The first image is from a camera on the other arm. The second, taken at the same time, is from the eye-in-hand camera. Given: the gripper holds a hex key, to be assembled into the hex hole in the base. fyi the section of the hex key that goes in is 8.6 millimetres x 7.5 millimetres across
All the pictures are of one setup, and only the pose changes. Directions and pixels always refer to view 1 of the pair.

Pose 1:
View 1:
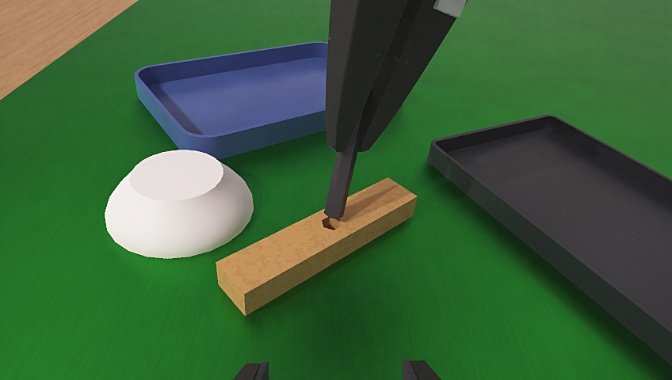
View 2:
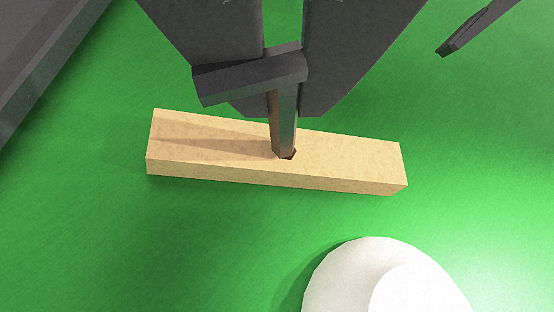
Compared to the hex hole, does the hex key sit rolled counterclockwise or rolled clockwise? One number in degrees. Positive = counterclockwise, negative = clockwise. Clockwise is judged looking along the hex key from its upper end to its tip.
16
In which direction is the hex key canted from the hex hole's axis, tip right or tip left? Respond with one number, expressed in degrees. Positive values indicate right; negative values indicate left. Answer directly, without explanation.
-6
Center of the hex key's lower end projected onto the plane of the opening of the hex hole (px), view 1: (332, 220)
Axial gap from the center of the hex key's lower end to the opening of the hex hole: 2.8 mm

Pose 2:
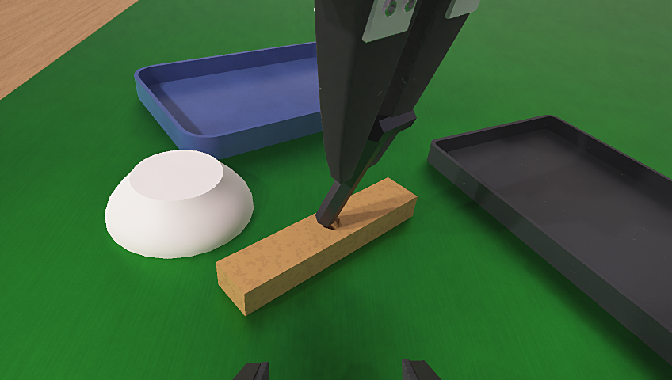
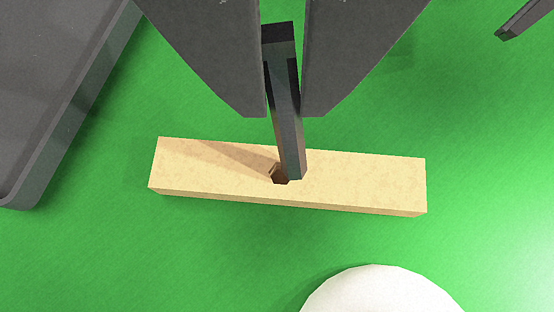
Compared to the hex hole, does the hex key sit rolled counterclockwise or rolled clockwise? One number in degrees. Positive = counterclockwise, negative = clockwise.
8
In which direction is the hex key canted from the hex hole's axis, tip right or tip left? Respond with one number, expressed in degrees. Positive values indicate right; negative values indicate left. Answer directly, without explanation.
-18
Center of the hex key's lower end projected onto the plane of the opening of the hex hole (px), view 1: (323, 227)
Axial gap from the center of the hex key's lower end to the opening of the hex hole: 4.3 mm

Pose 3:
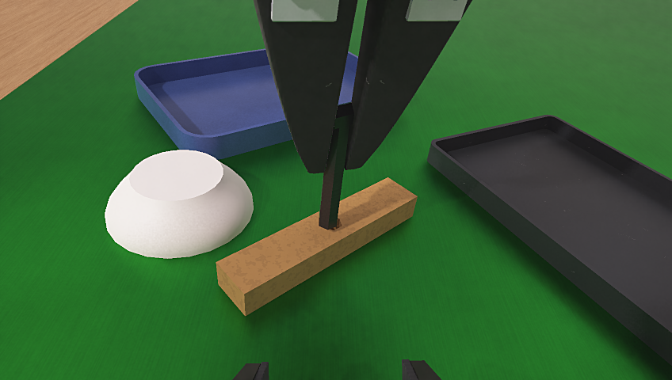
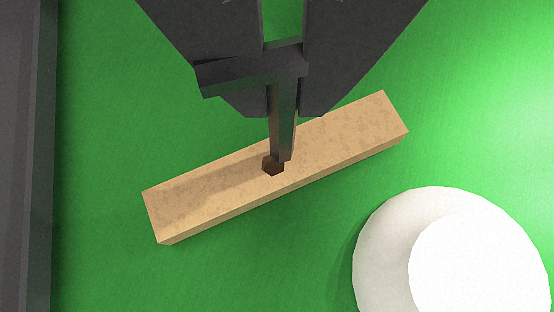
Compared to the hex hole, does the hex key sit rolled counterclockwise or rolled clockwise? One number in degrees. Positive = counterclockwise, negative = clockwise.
-9
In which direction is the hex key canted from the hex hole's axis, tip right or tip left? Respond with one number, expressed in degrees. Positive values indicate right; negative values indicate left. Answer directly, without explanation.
0
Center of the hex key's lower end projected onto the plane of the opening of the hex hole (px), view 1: (326, 229)
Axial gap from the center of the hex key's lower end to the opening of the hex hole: 3.1 mm

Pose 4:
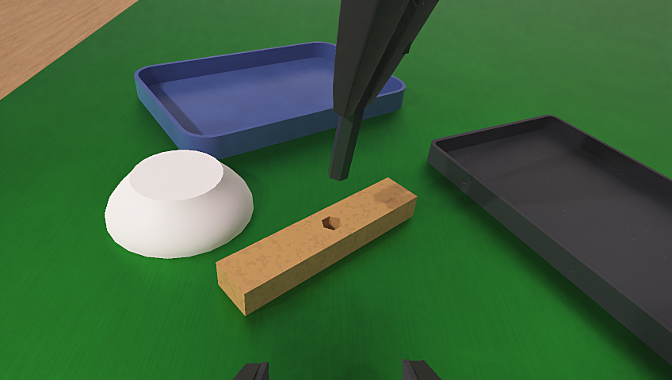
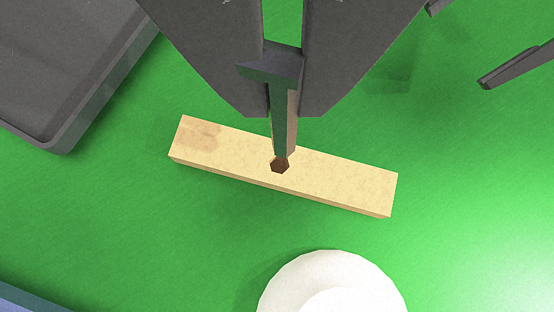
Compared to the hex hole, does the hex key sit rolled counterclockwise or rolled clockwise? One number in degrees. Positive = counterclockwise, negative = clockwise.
-2
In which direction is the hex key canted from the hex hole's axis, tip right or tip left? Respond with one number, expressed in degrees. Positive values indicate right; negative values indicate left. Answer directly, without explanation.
-5
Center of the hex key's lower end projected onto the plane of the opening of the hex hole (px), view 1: (331, 223)
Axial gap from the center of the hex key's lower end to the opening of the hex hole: 25.5 mm

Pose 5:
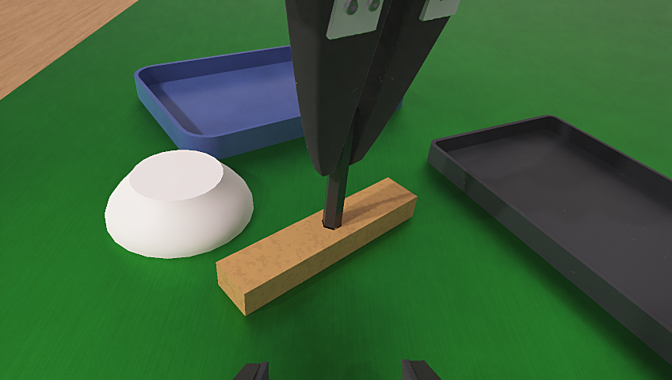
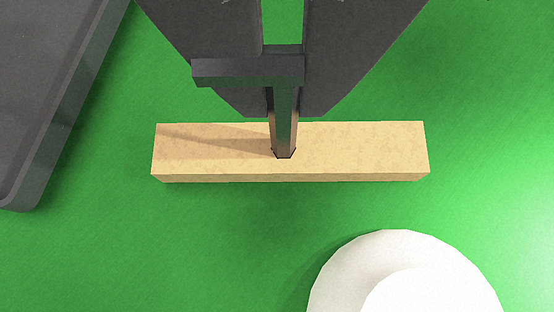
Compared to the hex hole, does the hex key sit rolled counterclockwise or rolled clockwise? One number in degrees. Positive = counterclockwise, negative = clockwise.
0
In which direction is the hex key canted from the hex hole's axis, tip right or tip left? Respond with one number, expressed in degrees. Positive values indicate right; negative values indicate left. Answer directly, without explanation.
0
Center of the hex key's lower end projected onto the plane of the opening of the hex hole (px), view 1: (331, 223)
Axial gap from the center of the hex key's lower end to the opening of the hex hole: 0.2 mm

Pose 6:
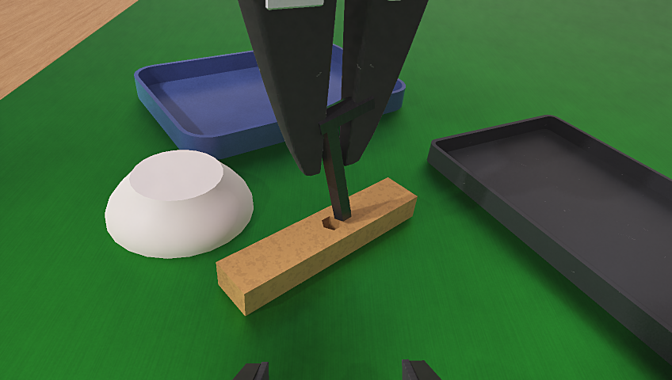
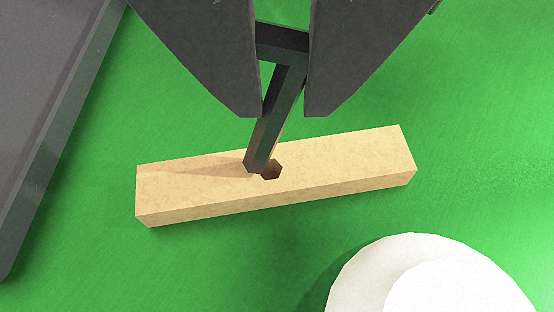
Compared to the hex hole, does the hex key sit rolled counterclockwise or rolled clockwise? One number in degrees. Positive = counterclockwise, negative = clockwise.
-10
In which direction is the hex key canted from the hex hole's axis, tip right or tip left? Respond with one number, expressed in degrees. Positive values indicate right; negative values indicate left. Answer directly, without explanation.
11
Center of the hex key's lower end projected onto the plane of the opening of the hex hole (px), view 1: (342, 219)
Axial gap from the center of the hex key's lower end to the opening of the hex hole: 3.0 mm
